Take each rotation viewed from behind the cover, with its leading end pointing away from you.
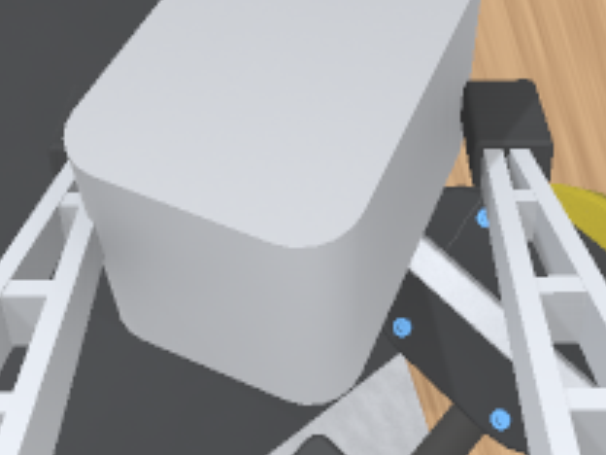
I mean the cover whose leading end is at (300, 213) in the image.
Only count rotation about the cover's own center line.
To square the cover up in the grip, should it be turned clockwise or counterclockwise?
Counterclockwise
